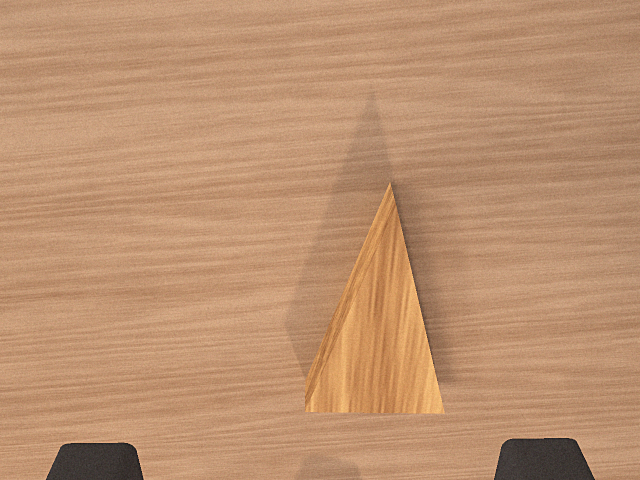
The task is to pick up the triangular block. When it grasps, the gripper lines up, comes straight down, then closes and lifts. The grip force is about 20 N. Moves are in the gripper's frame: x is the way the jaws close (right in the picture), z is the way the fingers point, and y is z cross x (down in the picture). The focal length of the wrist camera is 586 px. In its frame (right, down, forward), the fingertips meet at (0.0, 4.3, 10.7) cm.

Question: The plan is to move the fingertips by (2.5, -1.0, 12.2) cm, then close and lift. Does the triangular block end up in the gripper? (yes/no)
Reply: no

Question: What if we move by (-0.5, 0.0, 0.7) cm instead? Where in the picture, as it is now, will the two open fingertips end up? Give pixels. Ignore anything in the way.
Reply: (124, 448) and (456, 444)
